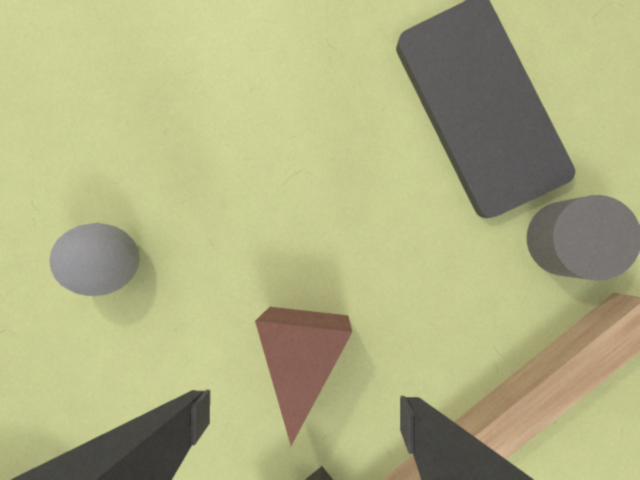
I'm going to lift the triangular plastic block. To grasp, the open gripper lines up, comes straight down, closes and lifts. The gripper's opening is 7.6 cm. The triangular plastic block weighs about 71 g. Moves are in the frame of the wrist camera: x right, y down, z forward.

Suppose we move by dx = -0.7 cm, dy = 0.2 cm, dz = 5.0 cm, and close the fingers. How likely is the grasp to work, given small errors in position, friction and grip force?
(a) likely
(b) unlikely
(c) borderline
c

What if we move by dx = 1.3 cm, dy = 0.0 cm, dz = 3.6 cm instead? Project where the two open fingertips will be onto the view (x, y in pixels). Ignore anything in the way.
(260, 369) and (407, 373)

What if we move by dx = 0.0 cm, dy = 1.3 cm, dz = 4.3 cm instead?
(238, 388) and (379, 392)
